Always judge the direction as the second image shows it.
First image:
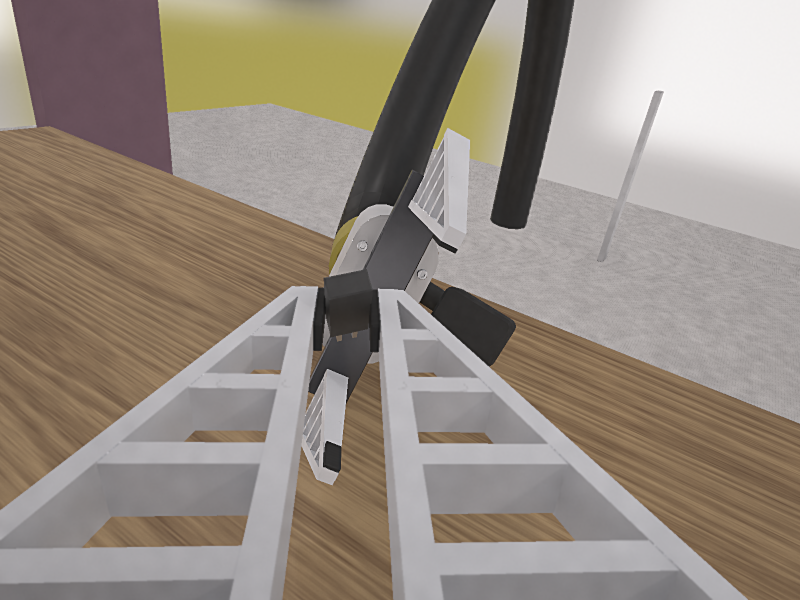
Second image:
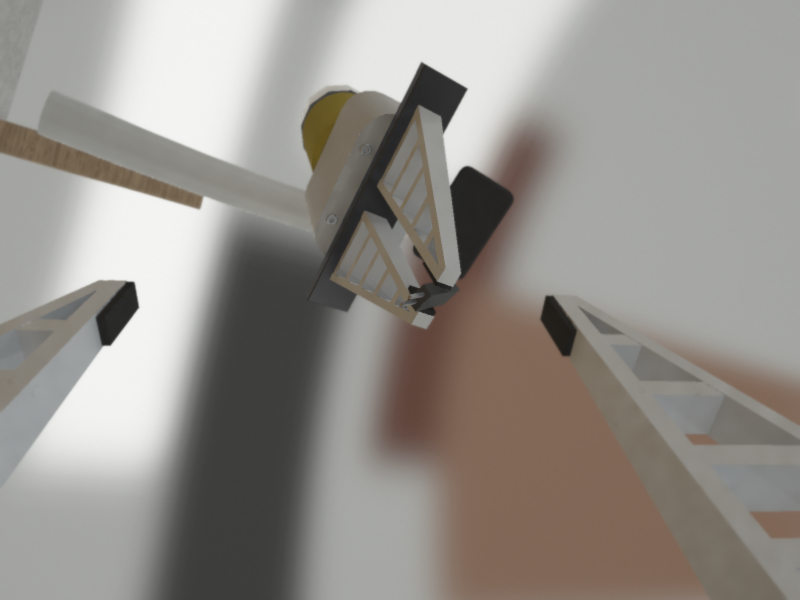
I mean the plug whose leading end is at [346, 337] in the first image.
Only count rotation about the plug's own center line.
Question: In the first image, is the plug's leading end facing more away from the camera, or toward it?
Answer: away
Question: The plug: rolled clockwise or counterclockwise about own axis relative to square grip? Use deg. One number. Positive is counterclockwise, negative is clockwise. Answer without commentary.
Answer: -15
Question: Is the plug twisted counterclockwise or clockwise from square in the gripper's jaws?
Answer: clockwise
